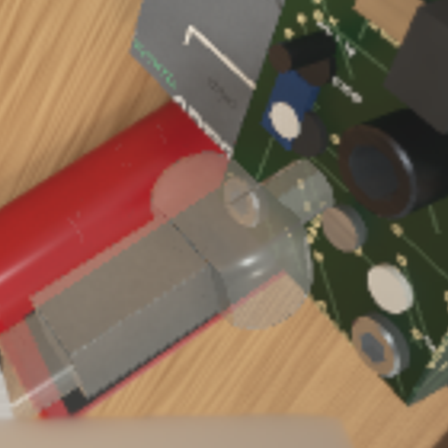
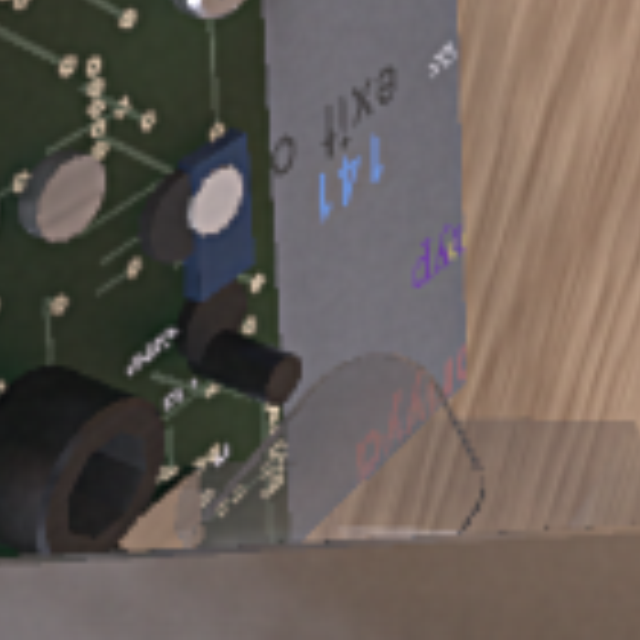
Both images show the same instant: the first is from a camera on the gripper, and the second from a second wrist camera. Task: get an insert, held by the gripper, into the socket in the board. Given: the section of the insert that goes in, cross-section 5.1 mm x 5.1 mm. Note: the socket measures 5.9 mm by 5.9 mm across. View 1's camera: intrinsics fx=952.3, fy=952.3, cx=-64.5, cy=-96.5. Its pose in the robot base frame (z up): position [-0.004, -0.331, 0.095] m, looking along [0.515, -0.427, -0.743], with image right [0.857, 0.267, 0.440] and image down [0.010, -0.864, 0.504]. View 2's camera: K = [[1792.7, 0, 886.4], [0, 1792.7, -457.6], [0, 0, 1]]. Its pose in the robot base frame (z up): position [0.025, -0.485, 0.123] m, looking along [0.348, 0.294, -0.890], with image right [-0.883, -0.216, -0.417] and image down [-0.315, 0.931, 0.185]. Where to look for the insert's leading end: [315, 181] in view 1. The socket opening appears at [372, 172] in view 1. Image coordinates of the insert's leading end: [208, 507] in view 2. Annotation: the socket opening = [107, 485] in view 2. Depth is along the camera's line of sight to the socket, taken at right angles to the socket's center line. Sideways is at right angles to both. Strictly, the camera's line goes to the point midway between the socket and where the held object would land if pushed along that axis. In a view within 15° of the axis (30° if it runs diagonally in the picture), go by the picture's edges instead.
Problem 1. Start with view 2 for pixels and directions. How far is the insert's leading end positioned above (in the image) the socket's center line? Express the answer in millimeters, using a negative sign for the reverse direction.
+1.1

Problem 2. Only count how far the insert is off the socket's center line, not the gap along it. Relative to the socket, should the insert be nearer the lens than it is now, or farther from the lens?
Nearer

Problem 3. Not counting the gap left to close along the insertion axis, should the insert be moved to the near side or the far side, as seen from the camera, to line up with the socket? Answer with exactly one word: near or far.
near

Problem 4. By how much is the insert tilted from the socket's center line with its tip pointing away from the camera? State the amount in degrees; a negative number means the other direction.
+15.0

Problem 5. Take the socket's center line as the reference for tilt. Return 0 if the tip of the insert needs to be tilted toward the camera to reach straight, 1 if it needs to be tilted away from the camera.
0

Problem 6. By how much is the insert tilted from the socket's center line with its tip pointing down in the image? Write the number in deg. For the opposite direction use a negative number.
+11.9

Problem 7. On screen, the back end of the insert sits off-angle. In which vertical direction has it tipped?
Up
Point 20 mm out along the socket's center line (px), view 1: [229, 231]
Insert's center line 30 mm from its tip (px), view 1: [76, 335]
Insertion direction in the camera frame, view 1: [0.89, -0.17, 0.41]
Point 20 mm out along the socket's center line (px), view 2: [360, 597]
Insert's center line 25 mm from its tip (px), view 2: [521, 523]
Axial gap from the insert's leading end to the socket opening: 6.9 mm
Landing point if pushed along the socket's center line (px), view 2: [126, 471]
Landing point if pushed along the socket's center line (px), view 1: [362, 162]

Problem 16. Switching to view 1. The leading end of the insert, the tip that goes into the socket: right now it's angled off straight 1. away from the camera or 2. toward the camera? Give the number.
2

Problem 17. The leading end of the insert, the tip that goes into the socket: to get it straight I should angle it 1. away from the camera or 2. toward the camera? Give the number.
1

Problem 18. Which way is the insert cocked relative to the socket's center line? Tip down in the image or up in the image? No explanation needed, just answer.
Up

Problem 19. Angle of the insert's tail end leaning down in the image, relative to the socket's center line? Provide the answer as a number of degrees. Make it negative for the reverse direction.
+9.3
